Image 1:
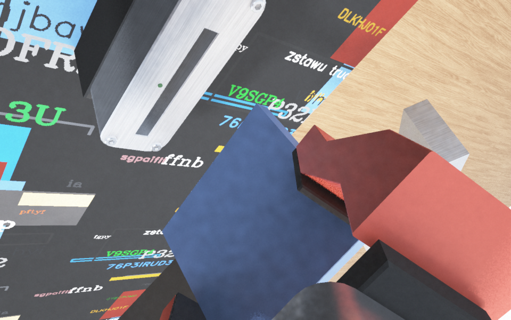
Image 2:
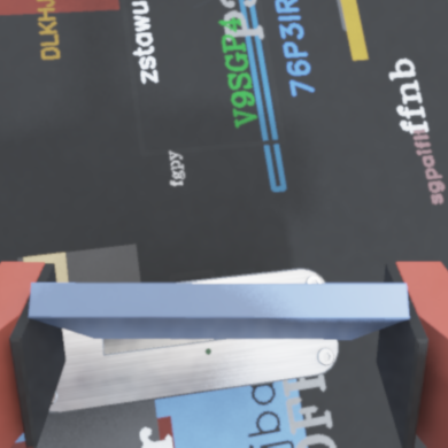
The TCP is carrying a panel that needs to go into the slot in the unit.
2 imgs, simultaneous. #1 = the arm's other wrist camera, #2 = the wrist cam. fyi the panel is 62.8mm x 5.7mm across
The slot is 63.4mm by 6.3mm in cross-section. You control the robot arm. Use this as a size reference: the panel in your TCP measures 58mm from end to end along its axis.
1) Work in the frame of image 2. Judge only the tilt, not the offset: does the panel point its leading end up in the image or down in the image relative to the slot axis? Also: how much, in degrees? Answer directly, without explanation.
2° down
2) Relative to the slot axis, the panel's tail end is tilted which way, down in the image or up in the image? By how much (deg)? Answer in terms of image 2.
2° up
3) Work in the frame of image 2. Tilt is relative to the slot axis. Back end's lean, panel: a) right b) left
b
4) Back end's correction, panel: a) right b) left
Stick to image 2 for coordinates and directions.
a
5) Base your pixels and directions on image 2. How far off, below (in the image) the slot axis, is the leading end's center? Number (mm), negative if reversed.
1
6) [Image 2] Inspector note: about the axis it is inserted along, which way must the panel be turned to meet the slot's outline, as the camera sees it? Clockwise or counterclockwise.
counterclockwise
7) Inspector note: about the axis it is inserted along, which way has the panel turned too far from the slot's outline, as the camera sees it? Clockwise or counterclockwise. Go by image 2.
clockwise
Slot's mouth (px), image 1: (173, 88)
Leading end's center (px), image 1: (211, 172)
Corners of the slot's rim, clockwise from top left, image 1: (204, 28), (218, 33), (147, 136), (135, 134)
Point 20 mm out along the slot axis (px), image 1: (185, 122)
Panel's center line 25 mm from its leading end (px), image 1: (244, 222)
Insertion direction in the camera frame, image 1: [-0.35, -0.78, 0.51]
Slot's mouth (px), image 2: (205, 330)
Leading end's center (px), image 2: (222, 327)
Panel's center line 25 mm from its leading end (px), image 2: (220, 318)
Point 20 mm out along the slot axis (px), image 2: (217, 328)
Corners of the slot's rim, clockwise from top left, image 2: (102, 333), (300, 308), (303, 328), (104, 354)
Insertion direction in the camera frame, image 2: [-0.18, 0.25, 0.95]
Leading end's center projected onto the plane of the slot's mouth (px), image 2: (191, 333)
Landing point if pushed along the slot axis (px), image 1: (177, 80)
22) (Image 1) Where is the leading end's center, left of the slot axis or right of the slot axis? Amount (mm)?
3 mm right
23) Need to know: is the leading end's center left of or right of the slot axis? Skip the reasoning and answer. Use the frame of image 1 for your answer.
Right
